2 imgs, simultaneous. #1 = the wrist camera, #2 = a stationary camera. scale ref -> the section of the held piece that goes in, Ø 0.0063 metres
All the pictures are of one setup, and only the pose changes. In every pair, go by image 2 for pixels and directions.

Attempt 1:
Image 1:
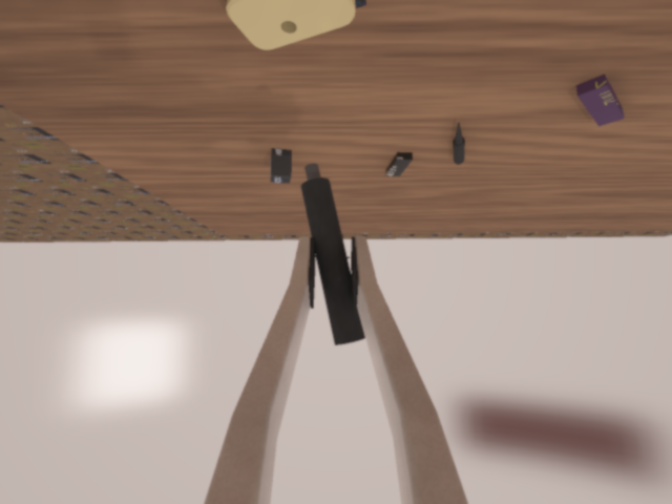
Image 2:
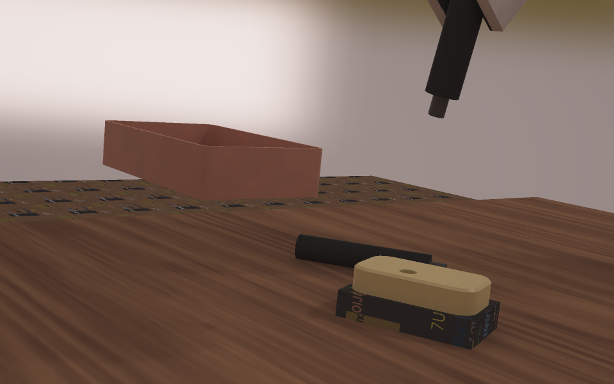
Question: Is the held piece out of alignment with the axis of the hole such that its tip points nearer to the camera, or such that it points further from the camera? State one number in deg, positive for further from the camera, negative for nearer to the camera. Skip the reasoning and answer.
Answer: 8

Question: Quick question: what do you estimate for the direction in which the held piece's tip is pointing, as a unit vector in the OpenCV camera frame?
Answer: [-0.23, 0.93, 0.30]

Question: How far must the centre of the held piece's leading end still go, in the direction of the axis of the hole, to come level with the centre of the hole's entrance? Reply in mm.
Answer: 63.6 mm

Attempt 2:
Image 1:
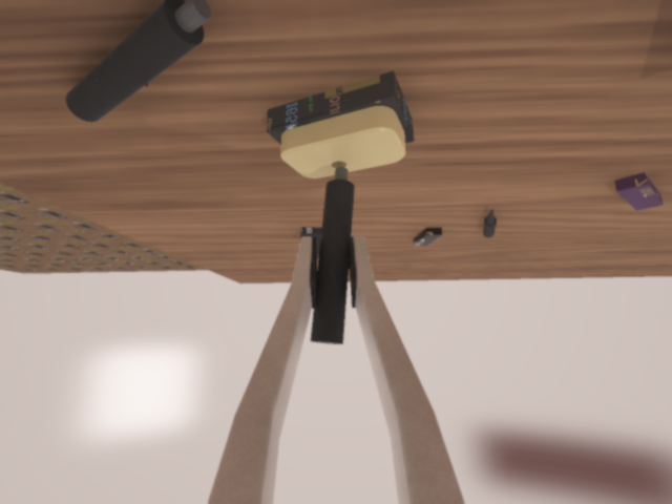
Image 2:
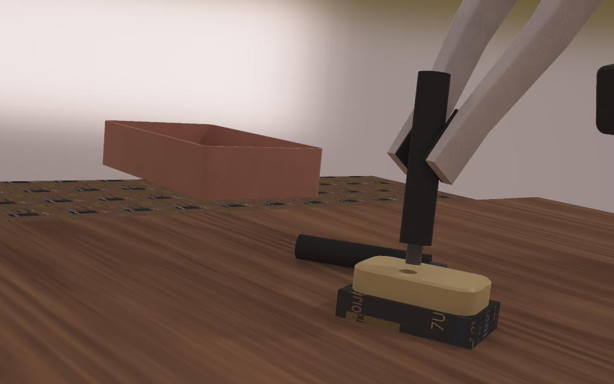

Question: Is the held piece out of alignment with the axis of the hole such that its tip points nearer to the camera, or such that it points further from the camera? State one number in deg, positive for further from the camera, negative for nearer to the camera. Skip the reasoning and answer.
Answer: -8

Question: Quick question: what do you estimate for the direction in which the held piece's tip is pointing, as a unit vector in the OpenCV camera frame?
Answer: [-0.11, 0.99, 0.02]

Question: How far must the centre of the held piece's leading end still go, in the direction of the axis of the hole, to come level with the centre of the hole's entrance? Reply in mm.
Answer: 3.3 mm

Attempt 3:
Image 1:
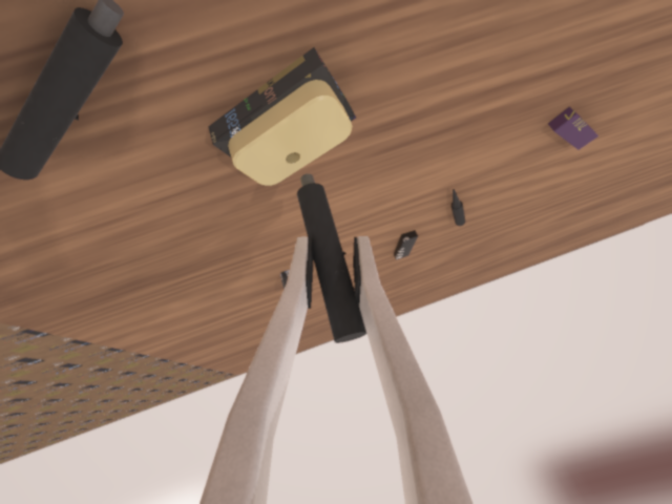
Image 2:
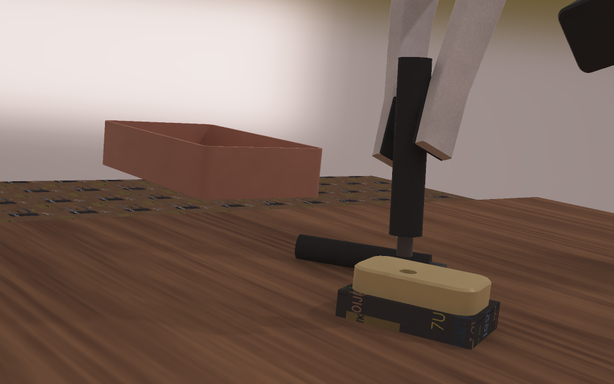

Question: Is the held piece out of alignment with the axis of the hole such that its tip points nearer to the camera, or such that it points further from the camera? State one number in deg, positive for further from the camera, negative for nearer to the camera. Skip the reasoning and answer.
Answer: -3

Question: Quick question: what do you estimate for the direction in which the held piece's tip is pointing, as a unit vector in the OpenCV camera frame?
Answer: [-0.04, 1.00, 0.08]

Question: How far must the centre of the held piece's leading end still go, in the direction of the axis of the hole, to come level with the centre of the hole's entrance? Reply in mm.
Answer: 7.8 mm
